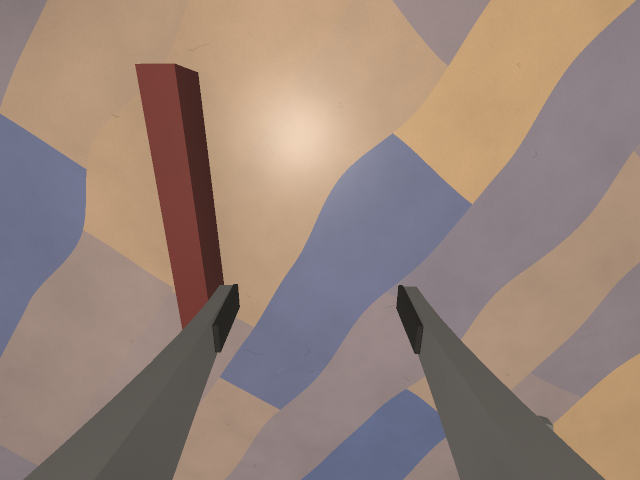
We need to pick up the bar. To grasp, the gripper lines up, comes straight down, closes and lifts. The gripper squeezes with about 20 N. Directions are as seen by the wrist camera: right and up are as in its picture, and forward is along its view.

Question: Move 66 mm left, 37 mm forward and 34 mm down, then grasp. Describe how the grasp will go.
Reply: It's held firmly, and lifts cleanly.

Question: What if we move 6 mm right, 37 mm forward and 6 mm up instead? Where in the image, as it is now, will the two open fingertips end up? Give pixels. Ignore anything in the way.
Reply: (264, 275) and (392, 276)

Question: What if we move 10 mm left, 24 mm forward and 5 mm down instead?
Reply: (231, 297) and (368, 298)

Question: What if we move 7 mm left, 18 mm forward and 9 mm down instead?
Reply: (233, 307) and (375, 308)

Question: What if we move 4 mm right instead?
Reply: (247, 295) and (405, 296)
